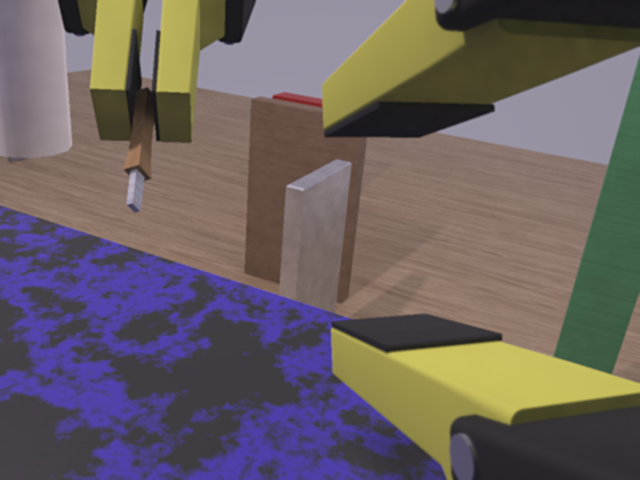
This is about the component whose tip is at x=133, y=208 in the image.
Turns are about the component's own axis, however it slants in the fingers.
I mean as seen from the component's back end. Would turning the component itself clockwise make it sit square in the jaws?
no
